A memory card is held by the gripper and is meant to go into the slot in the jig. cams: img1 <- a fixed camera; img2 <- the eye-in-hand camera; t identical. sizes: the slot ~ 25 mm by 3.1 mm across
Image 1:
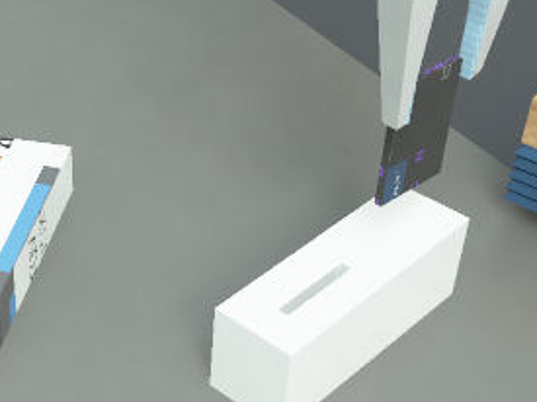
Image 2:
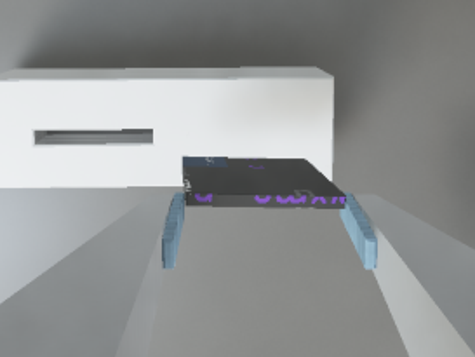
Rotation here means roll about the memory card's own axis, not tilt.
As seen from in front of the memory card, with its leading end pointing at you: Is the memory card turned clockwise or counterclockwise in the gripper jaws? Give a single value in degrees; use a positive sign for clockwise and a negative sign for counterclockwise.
-2.3
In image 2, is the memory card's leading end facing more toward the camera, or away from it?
Away
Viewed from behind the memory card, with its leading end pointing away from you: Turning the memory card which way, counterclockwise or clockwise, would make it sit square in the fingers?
Counterclockwise
